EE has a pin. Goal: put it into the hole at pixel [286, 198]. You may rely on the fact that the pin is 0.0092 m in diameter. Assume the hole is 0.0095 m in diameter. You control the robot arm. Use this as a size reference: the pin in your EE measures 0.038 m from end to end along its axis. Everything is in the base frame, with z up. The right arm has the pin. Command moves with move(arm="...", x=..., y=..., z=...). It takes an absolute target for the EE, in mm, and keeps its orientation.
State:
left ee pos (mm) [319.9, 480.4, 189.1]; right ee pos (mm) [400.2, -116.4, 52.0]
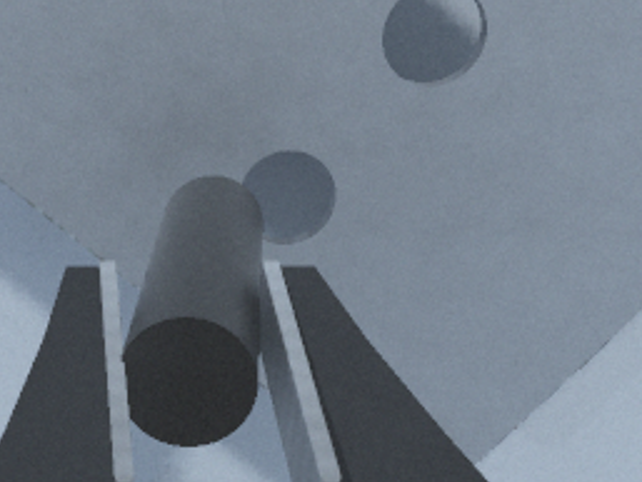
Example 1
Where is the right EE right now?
[400.2, -116.4, 52.0]
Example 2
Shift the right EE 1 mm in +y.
move(arm="right", x=400.2, y=-115.4, z=52.0)
